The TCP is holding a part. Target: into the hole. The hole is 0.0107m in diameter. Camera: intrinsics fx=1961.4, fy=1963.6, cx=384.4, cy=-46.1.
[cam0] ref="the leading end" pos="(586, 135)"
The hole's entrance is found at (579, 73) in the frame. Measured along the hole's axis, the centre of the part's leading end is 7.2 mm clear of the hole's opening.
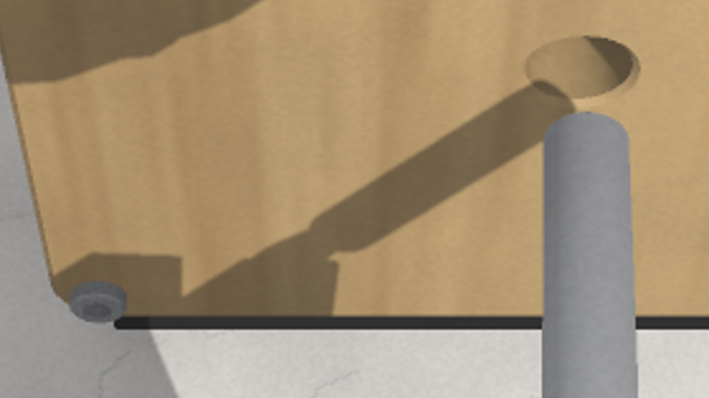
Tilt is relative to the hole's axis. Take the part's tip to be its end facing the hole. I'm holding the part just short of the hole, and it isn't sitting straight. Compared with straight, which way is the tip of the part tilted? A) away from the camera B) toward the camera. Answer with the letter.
A
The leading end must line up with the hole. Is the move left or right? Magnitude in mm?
left, 0.1 mm
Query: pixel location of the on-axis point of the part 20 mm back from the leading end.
(588, 299)
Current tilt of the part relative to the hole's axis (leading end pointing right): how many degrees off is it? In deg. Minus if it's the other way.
+3
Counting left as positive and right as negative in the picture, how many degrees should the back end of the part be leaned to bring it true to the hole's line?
-3°
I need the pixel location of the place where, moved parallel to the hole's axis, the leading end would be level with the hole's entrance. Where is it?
(580, 75)
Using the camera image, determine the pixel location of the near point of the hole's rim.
(576, 40)
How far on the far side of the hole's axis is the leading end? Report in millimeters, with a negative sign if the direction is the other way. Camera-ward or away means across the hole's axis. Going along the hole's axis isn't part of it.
+0.5
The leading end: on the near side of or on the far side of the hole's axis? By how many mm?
far side, 0.5 mm
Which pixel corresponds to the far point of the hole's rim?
(582, 104)
